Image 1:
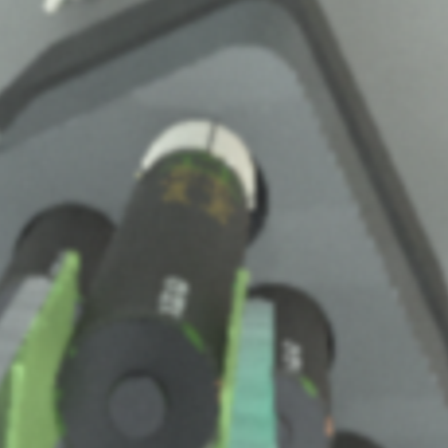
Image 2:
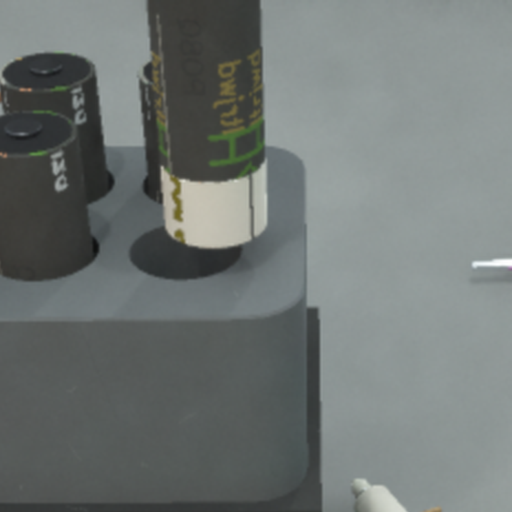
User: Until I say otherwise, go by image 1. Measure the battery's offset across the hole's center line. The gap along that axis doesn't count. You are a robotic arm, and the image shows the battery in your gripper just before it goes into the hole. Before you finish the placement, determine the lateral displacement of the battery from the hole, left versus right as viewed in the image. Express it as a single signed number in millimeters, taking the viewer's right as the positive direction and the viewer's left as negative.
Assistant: -3.1 mm

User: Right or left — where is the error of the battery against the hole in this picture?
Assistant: Left

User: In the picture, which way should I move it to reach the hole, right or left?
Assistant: right

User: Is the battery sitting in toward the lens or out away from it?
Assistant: in

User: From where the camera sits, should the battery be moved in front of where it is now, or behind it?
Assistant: behind

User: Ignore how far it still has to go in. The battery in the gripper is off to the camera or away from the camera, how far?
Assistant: To the camera, 6.4 mm.
